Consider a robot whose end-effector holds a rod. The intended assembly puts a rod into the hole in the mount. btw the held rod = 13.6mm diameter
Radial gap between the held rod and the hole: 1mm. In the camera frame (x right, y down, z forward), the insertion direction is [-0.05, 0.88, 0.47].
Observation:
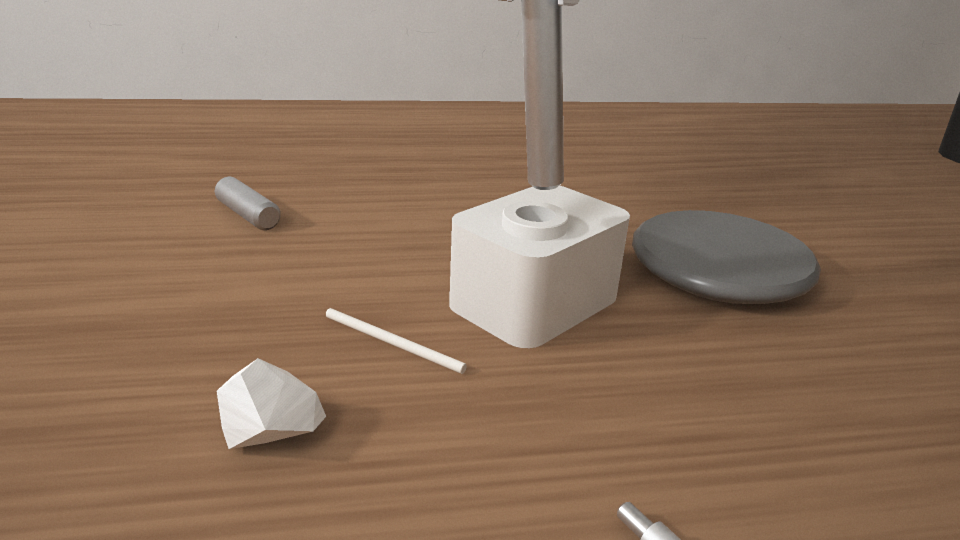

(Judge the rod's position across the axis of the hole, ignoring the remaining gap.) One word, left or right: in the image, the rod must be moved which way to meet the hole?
left
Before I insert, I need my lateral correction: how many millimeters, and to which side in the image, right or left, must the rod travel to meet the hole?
2.9 mm, left
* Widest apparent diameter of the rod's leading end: 25 px
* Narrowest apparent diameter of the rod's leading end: 9 px
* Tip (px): [545, 185]
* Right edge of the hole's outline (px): [555, 215]
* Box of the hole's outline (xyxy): [515, 205, 555, 221]
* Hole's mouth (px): [535, 213]
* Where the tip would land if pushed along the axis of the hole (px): [542, 215]
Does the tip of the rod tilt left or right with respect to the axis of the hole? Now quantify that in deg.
Right, 7 degrees
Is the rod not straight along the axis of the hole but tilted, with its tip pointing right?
Yes
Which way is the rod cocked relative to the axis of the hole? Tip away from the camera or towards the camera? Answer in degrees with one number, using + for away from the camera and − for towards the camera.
-1
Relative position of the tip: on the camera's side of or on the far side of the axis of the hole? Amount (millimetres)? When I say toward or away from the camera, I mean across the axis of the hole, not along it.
Camera's side, 1.4 mm
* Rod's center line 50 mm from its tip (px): [542, 49]
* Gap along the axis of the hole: 12.4 mm
